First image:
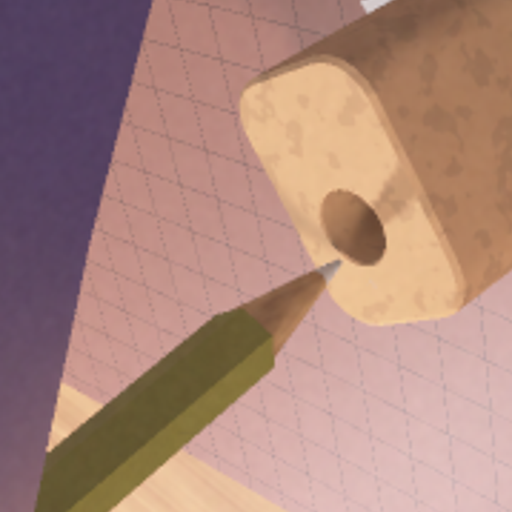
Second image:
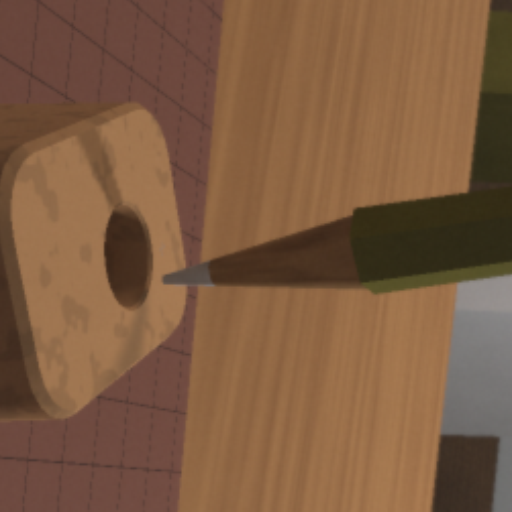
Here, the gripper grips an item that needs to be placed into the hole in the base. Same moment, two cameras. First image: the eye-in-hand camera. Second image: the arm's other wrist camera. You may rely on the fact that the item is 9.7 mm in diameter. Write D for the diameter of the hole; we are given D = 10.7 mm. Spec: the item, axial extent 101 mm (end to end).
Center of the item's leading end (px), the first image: (339, 261)
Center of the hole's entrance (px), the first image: (351, 227)
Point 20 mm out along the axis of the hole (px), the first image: (248, 298)
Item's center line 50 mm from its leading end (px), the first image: (96, 467)
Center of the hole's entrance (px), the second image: (129, 256)
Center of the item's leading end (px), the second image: (163, 280)
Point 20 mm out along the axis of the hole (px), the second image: (327, 252)
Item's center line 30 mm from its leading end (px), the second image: (446, 240)
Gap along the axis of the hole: 1 mm
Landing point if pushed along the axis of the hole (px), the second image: (149, 280)
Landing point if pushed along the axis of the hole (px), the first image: (346, 257)

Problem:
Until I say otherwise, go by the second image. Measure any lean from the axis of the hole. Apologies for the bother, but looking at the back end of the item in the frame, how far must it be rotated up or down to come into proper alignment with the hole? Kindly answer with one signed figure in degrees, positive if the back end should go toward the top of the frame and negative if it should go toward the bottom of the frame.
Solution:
-7°

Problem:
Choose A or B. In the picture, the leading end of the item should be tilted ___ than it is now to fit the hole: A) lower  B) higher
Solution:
B

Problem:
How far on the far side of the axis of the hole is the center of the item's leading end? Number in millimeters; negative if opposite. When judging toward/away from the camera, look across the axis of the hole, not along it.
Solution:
5

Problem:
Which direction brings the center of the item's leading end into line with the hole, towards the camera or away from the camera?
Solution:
Towards

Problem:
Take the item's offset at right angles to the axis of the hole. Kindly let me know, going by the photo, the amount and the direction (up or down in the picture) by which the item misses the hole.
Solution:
Down, 3 mm

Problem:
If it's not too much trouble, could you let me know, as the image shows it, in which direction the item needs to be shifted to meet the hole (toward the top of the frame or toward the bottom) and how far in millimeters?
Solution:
Toward the top of the frame, 3 mm

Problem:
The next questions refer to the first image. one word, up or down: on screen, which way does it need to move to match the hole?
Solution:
up

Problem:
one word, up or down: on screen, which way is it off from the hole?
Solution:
down
